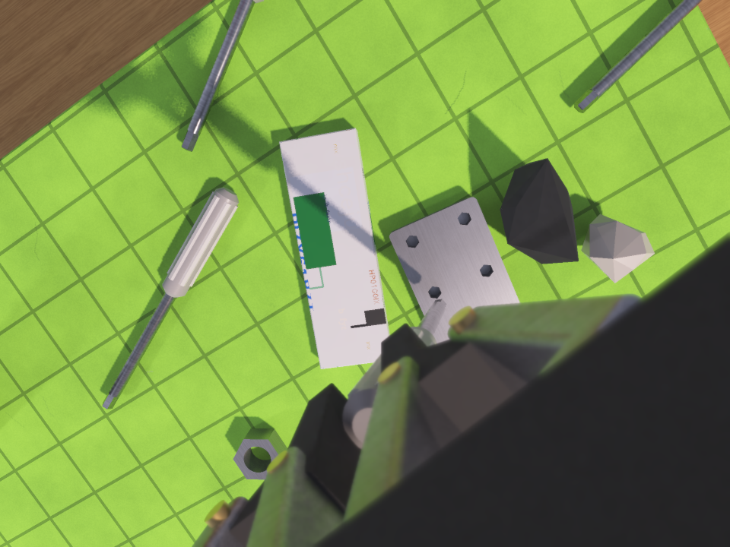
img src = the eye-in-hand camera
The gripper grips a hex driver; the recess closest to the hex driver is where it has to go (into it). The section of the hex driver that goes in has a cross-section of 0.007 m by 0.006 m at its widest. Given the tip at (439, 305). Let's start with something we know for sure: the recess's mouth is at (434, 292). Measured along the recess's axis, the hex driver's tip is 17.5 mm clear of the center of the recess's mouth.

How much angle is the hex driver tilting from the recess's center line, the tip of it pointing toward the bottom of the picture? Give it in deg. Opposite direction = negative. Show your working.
Tip at (439, 305)
50 mm back along its center line: (428, 324)
If it were straight, that would be at (448, 333)
The difference has a component of 7.2 px toward the top of the picture
At about 2.37 px/mm, that's 7.2 / 2.37 = 3.0 mm
Its back end leans asin(3.0 / 50) = 3° that way, so its tip points toward the bottom of the picture
So: 3
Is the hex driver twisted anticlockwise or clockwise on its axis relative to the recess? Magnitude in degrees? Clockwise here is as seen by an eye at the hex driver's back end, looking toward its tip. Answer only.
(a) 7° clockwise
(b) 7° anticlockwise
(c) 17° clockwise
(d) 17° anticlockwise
d
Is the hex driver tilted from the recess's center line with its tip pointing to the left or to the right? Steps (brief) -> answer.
Tip at (439, 305)
50 mm back along its center line: (428, 324)
If it were straight, that would be at (448, 333)
The difference has a component of 19.4 px to the left
At about 2.47 px/mm, that's 19.4 / 2.47 = 7.9 mm
Its back end leans asin(7.9 / 50) = 9° that way, so its tip points to the right
So: Right
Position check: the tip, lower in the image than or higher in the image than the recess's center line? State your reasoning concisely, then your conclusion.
Tip at (439, 305), recess at (434, 292)
Gap along the axis ≈ 17.5 mm
Pushed straight in, it lands at (437, 297)
Its miss has a component of 5.3 px toward the bottom of the picture
Scale that way ≈ 1.8 px/mm
Offset = 5.3 / 1.8 = 2.9 mm
So: Lower
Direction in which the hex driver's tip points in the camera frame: [0.24, -0.10, 0.97]
